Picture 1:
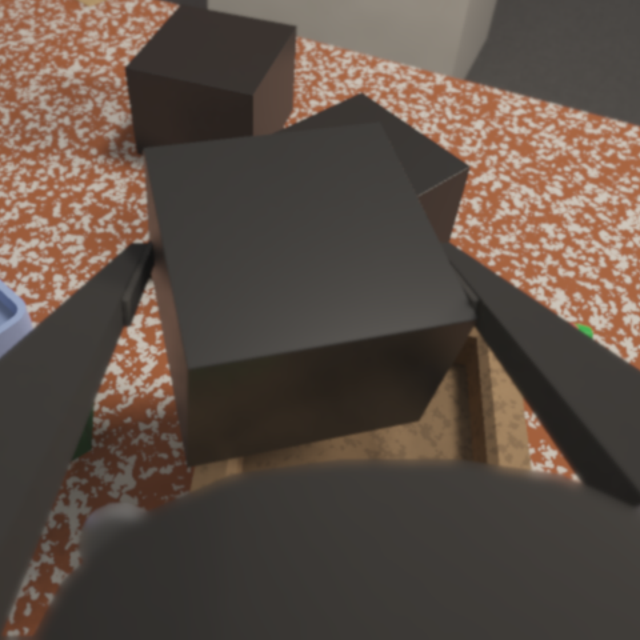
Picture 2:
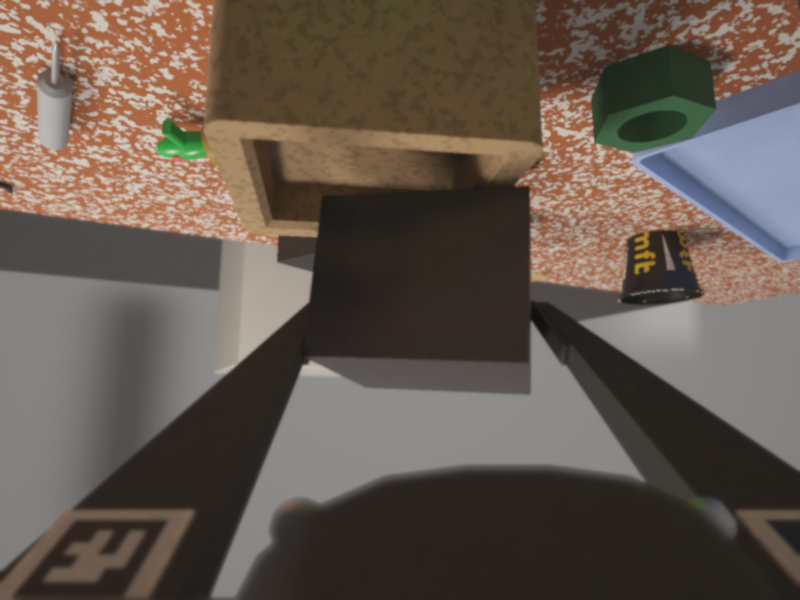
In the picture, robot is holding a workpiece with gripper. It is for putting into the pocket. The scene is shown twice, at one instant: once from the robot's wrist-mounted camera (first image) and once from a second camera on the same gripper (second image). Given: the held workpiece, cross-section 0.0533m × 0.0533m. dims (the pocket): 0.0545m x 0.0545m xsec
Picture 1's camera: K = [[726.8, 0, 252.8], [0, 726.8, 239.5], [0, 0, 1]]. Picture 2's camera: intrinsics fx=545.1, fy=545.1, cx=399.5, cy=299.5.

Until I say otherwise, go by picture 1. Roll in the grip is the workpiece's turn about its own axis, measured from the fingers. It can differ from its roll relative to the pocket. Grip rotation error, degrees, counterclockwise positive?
+13°
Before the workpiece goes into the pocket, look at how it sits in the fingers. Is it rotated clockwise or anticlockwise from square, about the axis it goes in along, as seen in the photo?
It's rotated anticlockwise from square.
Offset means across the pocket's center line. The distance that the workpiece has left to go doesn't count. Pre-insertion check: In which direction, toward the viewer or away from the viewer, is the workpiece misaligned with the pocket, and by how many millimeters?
Away from the viewer, 13.8 mm
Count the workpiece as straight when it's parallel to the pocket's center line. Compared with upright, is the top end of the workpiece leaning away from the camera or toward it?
toward
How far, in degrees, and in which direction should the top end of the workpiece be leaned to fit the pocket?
5° to the left
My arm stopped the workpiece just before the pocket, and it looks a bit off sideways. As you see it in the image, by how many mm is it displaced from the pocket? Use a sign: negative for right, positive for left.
+22.6 mm
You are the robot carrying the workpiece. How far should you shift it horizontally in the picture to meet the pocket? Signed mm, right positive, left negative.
+22.6 mm
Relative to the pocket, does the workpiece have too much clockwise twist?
No.
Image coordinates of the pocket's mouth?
[365, 413]
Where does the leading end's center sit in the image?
[276, 341]
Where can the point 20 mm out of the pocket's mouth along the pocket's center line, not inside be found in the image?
[376, 363]
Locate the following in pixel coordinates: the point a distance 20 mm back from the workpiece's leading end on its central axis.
[285, 294]
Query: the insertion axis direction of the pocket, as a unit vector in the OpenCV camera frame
[0.00, 0.70, 0.72]
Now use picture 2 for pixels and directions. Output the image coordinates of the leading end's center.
[438, 233]
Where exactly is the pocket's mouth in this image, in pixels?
[367, 198]
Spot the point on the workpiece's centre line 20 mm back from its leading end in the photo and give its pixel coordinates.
[434, 297]
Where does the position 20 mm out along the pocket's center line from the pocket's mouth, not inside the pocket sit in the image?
[366, 270]
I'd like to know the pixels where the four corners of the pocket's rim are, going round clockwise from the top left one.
[250, 143], [498, 159], [444, 234], [272, 226]
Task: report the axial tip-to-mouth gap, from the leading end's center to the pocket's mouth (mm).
4.2
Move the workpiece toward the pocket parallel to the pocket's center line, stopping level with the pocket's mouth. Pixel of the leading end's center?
[438, 219]
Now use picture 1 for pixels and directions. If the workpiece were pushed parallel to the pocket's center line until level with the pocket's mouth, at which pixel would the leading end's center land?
[276, 351]
